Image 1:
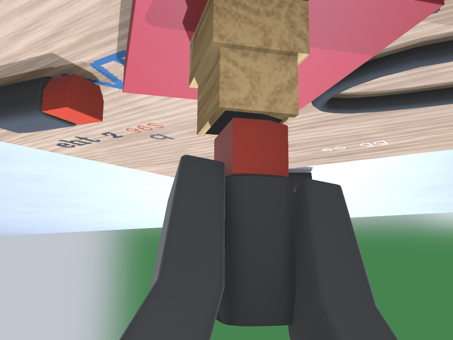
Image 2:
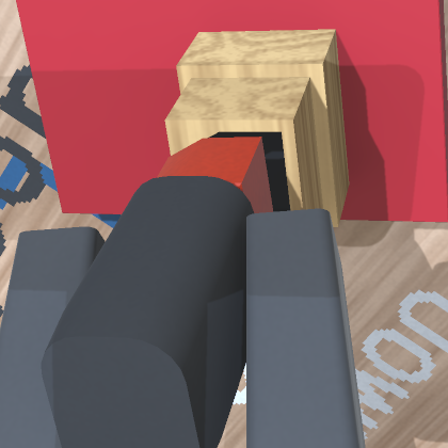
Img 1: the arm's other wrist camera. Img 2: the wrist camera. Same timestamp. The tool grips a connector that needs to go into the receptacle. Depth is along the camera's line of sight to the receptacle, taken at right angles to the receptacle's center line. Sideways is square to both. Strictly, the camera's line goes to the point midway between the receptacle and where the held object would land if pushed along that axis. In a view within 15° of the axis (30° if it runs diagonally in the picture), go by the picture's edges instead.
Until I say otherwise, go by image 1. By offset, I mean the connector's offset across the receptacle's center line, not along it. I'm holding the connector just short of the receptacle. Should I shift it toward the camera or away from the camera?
I should shift it toward the camera.

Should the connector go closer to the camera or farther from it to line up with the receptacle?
Closer

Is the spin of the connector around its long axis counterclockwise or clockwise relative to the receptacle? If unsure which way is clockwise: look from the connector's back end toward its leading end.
Counterclockwise

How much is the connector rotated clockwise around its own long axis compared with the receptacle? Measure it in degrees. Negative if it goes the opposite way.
-2

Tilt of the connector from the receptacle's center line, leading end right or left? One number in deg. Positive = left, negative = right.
0
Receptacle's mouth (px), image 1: (243, 125)
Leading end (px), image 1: (250, 130)
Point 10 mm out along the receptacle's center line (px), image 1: (243, 167)
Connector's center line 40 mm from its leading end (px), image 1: (250, 305)
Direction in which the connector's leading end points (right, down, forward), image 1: [0.01, -0.98, 0.19]
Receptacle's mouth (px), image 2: (238, 195)
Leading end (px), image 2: (223, 198)
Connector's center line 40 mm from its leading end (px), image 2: (131, 402)
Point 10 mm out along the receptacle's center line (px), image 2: (220, 235)
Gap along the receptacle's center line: 1.0 mm
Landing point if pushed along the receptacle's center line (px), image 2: (225, 194)
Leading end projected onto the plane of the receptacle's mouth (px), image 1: (250, 126)
